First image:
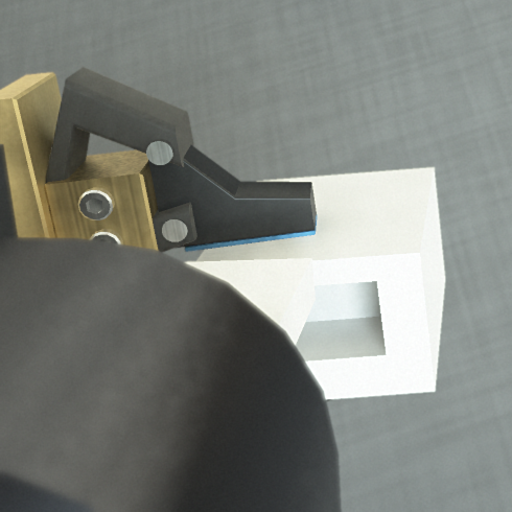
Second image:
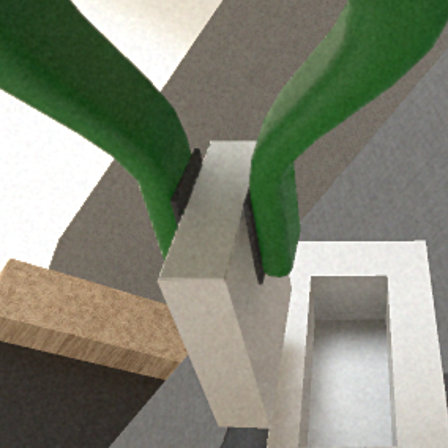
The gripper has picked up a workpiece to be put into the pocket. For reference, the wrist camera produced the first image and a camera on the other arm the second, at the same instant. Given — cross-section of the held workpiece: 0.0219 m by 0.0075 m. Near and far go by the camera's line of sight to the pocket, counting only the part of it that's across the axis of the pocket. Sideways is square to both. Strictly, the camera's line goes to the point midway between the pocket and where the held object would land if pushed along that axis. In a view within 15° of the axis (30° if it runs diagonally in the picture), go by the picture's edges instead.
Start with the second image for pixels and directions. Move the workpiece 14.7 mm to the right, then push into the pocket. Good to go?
Not yet. Tilt the workpiece's tail end 2 degrees to the right, pivoting on its tip. Roll it 3 degrees anticlockwise, as seen from its tail end. Then make that move, and push it straight in.

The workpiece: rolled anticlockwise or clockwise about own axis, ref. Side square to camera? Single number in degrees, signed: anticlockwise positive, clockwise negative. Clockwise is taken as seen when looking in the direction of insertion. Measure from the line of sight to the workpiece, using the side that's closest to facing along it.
-26

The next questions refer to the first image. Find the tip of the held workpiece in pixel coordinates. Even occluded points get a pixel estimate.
(249, 280)

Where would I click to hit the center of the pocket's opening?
(301, 324)

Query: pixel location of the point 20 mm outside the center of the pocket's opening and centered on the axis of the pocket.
(277, 385)

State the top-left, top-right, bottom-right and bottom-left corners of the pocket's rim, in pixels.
(214, 293), (377, 280), (386, 355), (227, 367)

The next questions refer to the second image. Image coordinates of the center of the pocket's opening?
(348, 350)

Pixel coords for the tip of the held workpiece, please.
(259, 351)

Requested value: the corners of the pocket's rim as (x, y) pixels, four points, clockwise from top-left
(310, 276), (387, 275), (397, 446), (298, 447)

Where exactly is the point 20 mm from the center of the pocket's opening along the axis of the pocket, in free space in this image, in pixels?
(346, 282)

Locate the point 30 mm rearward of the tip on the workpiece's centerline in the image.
(224, 228)

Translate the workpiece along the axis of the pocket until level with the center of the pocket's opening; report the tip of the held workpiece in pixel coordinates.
(265, 380)

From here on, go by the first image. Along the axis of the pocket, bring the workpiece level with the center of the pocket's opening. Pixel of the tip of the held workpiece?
(262, 257)
